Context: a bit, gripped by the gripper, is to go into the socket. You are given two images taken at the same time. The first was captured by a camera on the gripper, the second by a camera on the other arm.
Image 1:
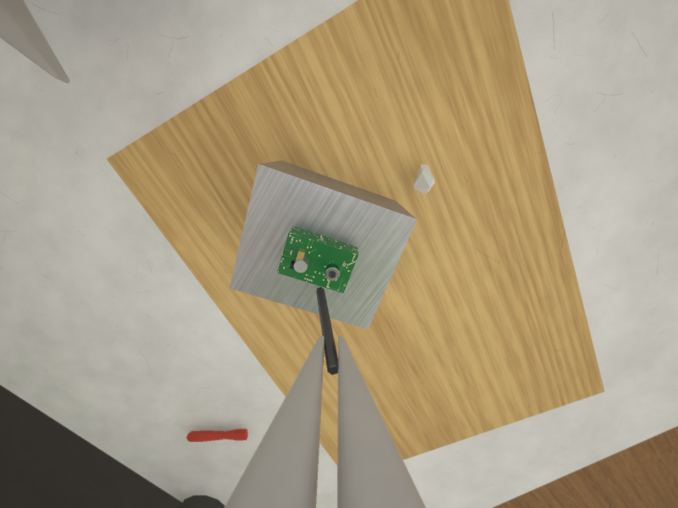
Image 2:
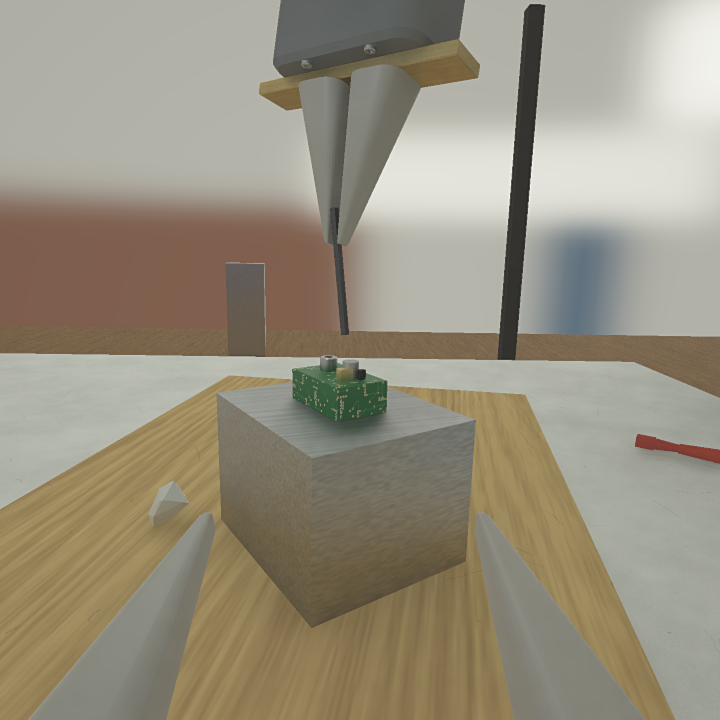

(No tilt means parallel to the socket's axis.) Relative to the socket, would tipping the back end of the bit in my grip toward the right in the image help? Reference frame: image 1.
No
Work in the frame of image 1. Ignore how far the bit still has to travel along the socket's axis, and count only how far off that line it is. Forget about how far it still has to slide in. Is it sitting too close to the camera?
No
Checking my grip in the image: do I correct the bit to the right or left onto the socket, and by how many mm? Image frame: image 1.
Right, 6 mm
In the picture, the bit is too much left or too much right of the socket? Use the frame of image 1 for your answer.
Too much left
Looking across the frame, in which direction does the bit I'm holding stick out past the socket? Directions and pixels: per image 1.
To the left.
